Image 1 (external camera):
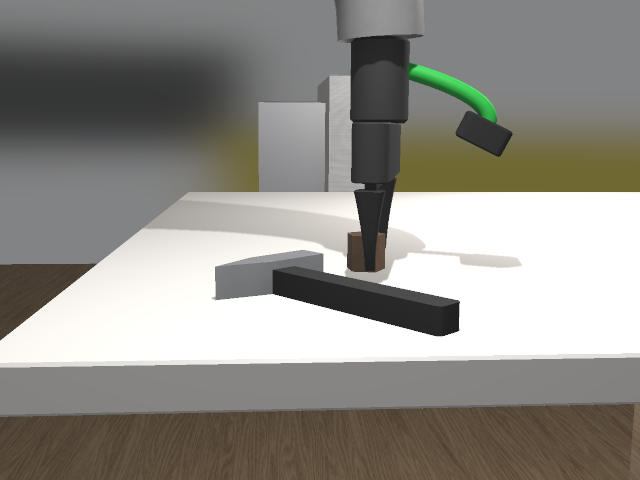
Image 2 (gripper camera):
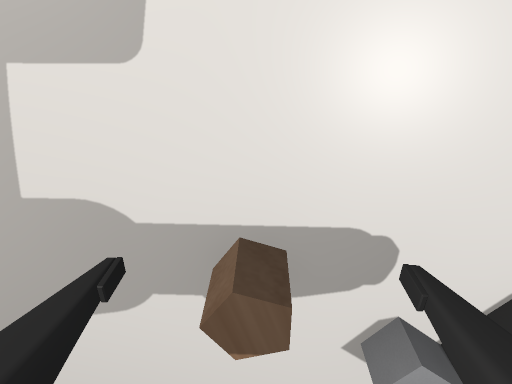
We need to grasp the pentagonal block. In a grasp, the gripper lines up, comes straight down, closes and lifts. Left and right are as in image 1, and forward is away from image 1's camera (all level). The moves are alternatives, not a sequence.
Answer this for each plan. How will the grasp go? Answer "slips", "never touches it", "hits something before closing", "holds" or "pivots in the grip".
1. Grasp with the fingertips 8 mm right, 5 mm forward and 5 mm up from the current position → slips
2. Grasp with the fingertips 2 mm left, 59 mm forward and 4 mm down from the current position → hits something before closing
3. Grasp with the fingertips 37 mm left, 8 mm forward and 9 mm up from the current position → never touches it
